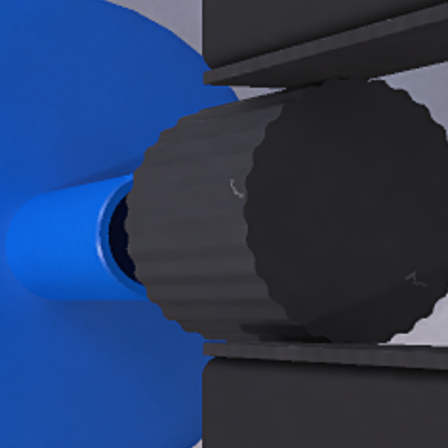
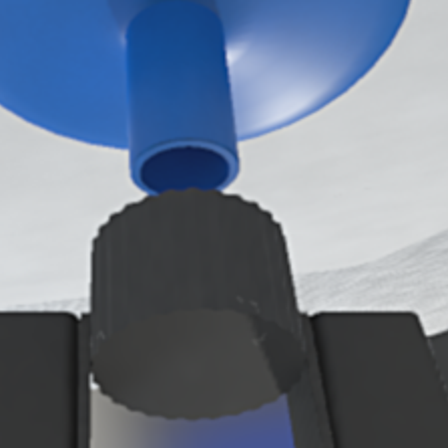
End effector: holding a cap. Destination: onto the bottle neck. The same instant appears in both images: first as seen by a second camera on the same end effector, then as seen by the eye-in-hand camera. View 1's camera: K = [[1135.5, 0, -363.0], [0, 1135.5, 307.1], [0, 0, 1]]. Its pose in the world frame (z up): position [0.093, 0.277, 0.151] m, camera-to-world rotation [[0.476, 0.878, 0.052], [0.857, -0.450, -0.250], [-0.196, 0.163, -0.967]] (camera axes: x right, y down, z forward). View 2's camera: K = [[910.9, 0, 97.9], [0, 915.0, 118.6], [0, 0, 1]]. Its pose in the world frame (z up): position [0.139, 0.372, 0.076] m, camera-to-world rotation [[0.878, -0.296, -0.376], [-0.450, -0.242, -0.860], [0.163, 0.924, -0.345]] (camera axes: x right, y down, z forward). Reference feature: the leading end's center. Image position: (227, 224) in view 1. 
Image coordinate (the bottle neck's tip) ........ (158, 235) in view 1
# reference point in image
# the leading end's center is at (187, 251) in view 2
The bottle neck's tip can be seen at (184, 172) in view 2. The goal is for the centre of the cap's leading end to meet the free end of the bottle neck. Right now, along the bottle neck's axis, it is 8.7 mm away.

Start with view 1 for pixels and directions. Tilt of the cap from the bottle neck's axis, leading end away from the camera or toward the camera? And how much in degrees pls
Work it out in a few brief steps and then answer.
Leading end at (227, 224)
10 mm back along its center line: (339, 213)
If it were straight, that would be at (322, 213)
The difference has a component of 17.8 px away from the camera
At about 14.29 px/mm, that's 17.8 / 14.29 = 1.2 mm
Its tail end leans asin(1.2 / 10) = 7° that way, so its leading end points toward the camera
Answer: toward, 7°
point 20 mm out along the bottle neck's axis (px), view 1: (331, 216)
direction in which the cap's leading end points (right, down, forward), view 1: [-0.22, 0.00, 0.97]
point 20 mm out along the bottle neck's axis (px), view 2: (200, 375)
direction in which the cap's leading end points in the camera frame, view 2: [0.00, -0.71, 0.70]
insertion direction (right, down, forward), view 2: [-0.01, -0.79, 0.61]
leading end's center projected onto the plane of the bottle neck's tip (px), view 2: (181, 170)
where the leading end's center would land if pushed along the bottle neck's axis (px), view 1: (162, 231)

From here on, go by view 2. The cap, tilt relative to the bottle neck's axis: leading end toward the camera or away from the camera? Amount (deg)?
away, 7°

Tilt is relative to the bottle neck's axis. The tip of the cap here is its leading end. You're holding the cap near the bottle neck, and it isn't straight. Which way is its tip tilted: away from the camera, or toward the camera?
away
